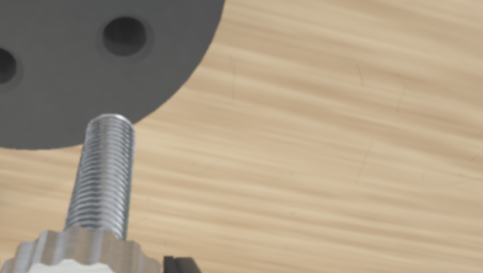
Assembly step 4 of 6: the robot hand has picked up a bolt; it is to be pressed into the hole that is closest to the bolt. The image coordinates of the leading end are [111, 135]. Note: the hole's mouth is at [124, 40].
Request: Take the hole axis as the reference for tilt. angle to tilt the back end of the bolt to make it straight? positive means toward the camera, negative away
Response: -10°

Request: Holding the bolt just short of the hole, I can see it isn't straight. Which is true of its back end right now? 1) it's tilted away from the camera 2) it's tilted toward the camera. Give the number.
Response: 2

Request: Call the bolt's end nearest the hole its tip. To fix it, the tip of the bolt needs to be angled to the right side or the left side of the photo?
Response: It needs to be angled to the left side.

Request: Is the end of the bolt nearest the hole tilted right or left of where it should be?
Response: right
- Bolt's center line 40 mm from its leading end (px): [93, 241]
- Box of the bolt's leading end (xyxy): [86, 112, 135, 156]
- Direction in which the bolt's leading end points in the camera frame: [0.12, -0.53, 0.84]
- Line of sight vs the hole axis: 30 degrees
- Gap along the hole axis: 41.1 mm
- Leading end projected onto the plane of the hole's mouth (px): [103, 44]
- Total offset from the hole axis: 6.0 mm
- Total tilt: 12 degrees
